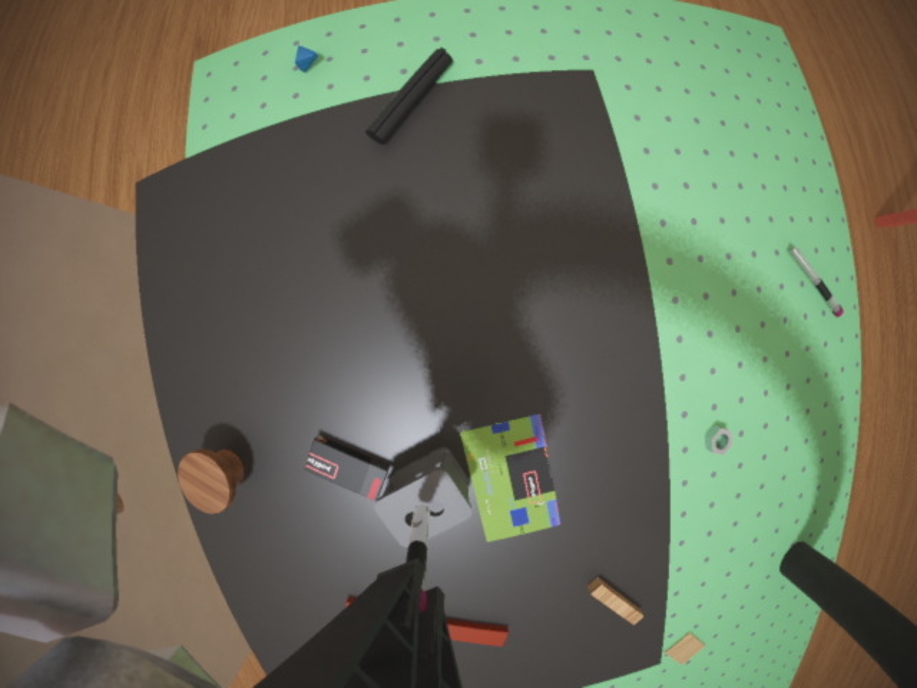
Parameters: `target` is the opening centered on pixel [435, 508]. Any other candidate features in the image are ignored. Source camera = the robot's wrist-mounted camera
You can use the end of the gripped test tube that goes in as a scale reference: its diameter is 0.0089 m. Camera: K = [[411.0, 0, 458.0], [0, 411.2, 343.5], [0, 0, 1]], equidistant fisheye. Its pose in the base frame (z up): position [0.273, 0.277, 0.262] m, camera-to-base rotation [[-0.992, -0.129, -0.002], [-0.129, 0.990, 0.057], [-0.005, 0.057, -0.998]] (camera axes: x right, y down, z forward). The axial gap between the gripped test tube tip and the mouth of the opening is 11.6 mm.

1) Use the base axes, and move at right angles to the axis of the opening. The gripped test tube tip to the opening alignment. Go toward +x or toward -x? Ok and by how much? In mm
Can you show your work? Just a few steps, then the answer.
Move to the right ≈ 7.2 mm, along [-1.00, 0.04, 0.00]
Move further from the camera ≈ 2.9 mm, along [0.04, 1.00, 0.00]
x: 7.2 × -1.0 + 2.9 × 0.04 = -7.1 mm
Answer: 7.1 mm -x
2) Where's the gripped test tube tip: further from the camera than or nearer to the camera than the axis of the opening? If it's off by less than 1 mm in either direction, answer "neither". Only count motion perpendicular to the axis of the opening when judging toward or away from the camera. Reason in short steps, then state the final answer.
Tip at [421, 511], opening at [435, 508]
Gap along the axis ≈ 11.6 mm
Pushed straight in, it lands at [423, 502]
Its miss has a component of 4.4 px nearer to the camera
Scale that way ≈ 1.51 px/mm
Offset = 4.4 / 1.51 = 2.9 mm
Answer: Nearer
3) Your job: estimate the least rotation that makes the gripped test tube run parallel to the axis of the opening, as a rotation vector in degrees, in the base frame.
[-1, 2, 0]
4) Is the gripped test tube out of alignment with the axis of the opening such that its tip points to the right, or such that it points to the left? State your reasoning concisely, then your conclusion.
Tip at [421, 511]
30 mm back along its center line: [418, 536]
If it were straight, that would be at [416, 537]
The difference has a component of 2.4 px to the right
At about 2.07 px/mm, that's 2.4 / 2.07 = 1.2 mm
Its tail end leans asin(1.2 / 30) = 2° that way, so its tip points to the left
Answer: Left
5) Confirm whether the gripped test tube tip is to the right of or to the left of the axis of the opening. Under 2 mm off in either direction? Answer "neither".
Left
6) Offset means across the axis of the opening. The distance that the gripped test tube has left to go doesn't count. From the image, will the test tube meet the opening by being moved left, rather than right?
No
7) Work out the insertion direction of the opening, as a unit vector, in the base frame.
[0.00, 0.00, -1.00]
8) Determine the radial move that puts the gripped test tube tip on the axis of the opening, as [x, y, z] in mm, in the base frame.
[-7.1, 3.2, 0.0]
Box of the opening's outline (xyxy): [426, 500, 444, 516]
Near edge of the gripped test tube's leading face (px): [422, 504]
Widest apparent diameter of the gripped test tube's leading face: 14 px
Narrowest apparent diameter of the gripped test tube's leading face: 13 px
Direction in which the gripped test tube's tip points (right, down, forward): [-0.04, -0.04, 1.00]
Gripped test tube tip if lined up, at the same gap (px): [433, 517]
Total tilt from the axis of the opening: 3°
